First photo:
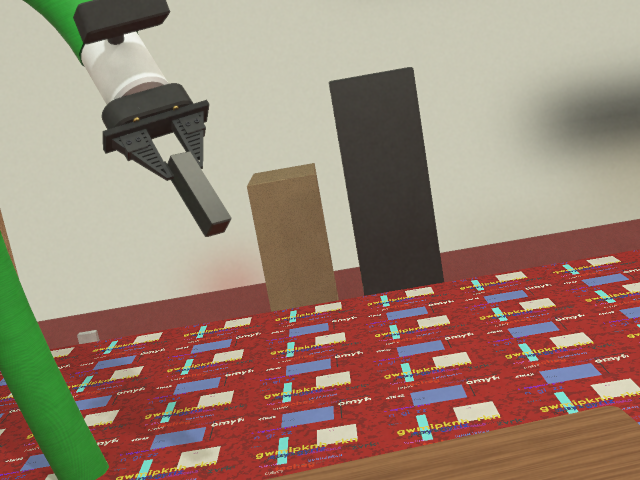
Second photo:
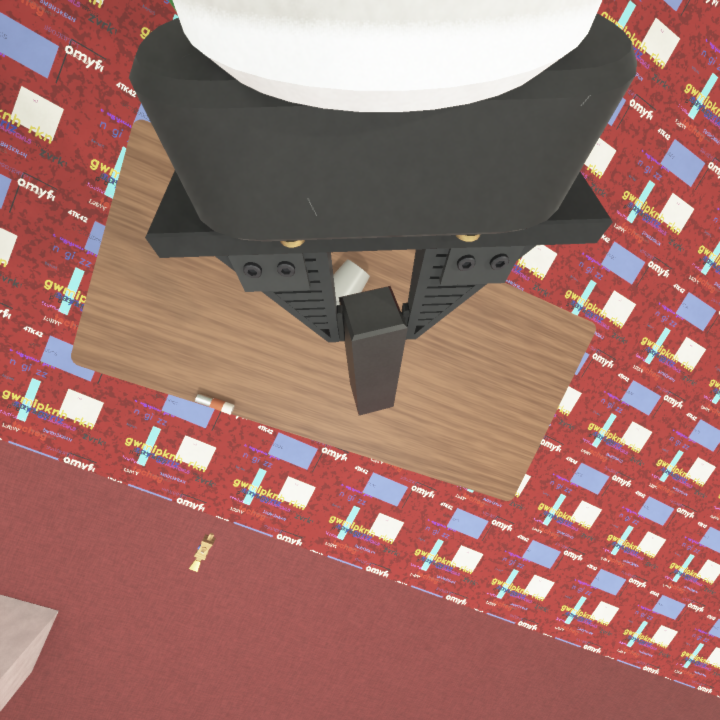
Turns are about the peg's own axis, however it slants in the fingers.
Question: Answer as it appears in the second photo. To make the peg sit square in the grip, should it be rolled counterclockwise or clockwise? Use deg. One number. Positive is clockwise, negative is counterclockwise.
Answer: 12.8
